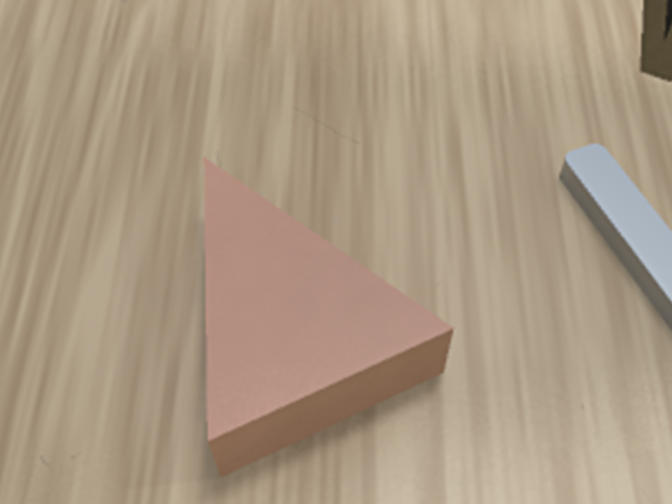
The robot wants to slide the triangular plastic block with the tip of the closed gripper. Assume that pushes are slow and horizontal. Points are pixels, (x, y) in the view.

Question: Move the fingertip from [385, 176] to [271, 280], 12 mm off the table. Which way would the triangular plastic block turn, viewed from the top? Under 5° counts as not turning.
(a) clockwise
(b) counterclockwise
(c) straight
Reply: b
